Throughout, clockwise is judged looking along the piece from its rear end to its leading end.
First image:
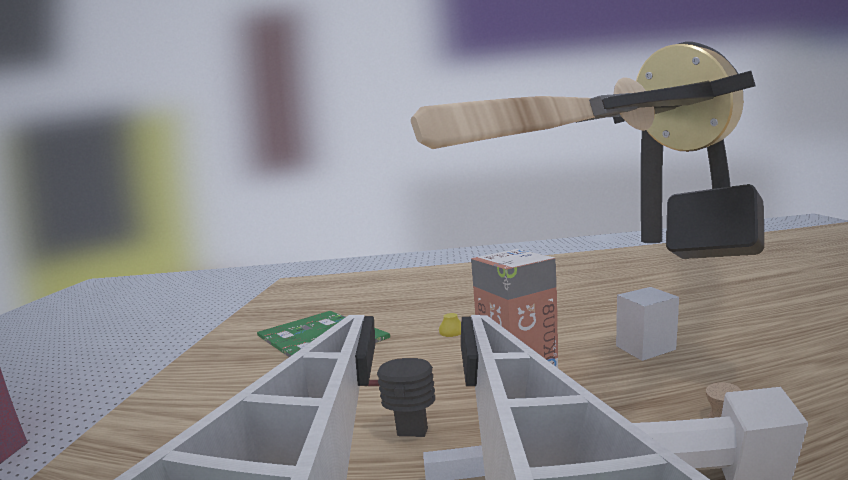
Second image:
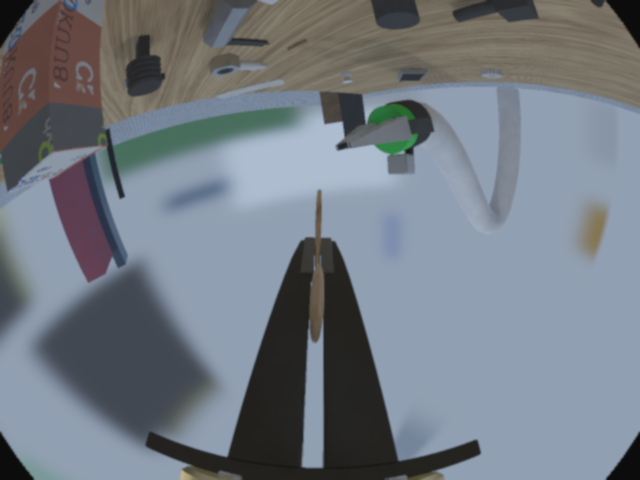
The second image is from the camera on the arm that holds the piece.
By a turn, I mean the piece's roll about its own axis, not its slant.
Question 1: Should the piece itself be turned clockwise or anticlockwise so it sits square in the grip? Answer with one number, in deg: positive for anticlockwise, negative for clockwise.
4.6
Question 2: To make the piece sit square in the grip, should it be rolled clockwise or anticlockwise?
anticlockwise
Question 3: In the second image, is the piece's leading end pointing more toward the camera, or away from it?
away
